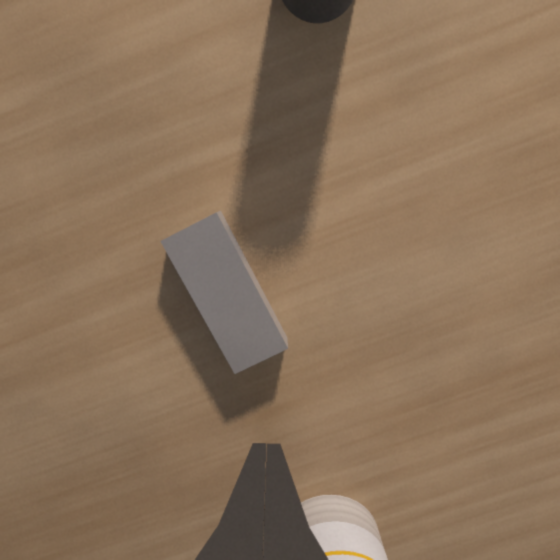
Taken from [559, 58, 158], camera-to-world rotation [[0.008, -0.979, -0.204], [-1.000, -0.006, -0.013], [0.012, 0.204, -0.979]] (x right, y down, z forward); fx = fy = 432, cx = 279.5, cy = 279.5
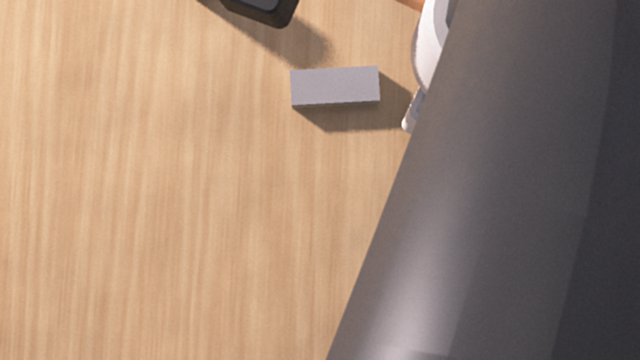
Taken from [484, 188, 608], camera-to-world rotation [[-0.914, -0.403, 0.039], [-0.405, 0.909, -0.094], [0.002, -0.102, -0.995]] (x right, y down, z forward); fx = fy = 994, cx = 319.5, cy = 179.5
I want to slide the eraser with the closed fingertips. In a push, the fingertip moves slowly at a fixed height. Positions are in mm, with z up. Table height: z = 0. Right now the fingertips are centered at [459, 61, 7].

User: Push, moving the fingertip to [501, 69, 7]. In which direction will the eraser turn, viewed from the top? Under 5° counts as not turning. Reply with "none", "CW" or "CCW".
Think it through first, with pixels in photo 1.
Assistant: The push goes from [266, 452] to [243, 349].
In photo 1, it goes mostly up.
The center of mass is at [227, 292].
The push's line passes through the center of mass.
Pushing up, through the center of mass, slides it with almost no turn.
Answer: none
